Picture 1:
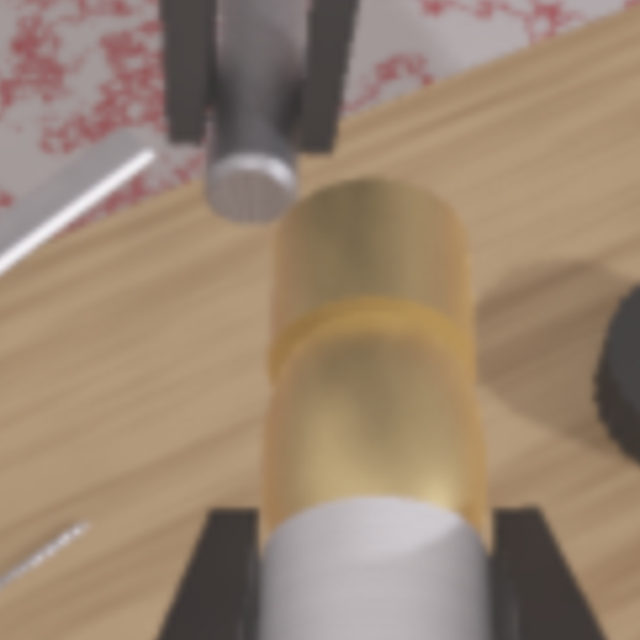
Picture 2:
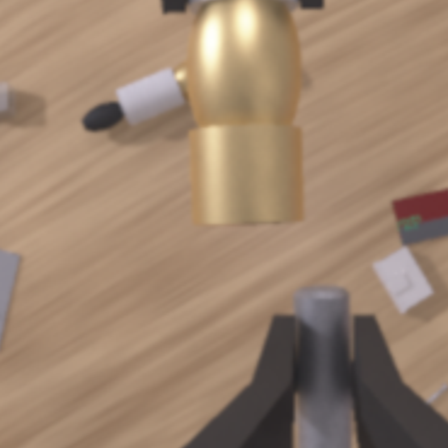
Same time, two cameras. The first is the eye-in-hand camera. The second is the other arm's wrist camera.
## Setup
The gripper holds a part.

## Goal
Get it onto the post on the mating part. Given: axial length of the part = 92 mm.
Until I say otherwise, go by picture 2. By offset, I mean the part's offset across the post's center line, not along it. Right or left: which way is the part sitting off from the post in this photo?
left

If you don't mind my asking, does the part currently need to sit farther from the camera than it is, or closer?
farther
